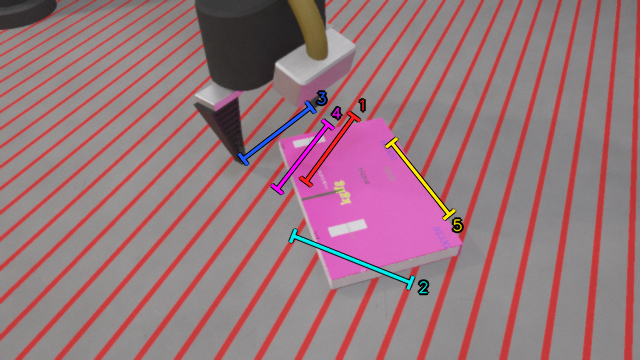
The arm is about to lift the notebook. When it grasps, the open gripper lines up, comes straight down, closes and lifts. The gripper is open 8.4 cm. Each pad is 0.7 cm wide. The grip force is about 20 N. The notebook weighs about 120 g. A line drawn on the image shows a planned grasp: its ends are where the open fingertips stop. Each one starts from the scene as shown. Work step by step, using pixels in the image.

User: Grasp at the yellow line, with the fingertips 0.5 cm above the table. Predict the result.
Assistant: Open fingertips: (391, 142) and (449, 214)
Way in: a finger hits the notebook at (391, 132).
Answer: A finger hits the notebook on the way in.

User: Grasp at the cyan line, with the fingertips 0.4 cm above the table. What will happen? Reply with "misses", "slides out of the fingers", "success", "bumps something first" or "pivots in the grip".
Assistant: Open fingertips: (293, 235) and (410, 282)
Way in: clear.
The fingers overlap it by 0.8 cm from their tips.
They meet a corner or a slope.
That's too steep for friction to hold.
Answer: slides out of the fingers
